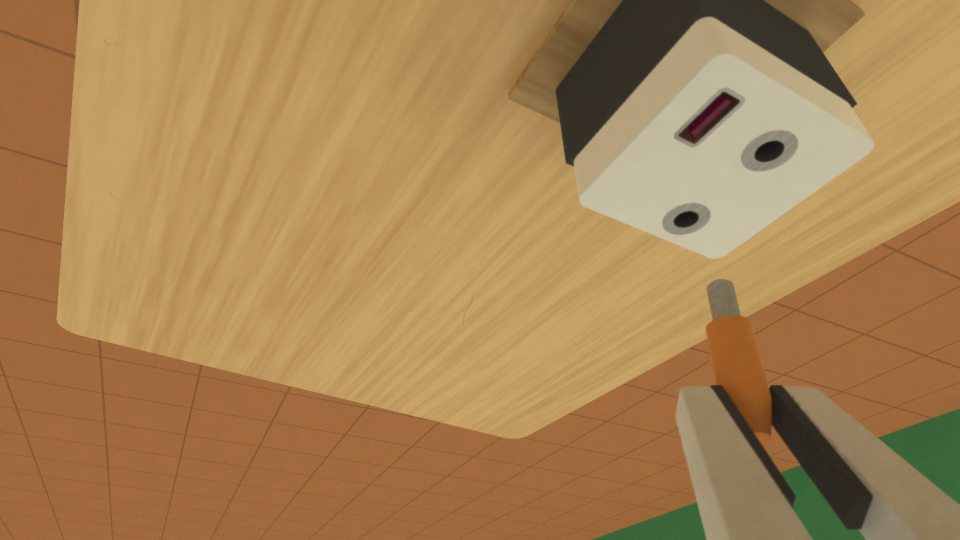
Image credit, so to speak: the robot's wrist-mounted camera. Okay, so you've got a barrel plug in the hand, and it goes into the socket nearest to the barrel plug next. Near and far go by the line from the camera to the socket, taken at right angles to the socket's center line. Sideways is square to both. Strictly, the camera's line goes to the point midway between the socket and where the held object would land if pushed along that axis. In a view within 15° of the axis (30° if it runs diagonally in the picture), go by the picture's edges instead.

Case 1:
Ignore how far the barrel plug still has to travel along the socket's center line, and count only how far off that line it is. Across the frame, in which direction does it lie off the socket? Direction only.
right
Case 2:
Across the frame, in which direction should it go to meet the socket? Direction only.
left
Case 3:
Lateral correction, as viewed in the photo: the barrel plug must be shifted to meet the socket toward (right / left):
Left
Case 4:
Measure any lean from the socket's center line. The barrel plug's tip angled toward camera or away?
away
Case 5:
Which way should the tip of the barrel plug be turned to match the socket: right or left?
Left
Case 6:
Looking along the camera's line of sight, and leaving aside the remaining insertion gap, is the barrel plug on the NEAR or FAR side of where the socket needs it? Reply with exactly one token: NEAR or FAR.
NEAR
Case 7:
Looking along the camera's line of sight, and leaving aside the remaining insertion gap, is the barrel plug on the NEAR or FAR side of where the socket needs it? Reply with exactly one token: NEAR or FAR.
NEAR
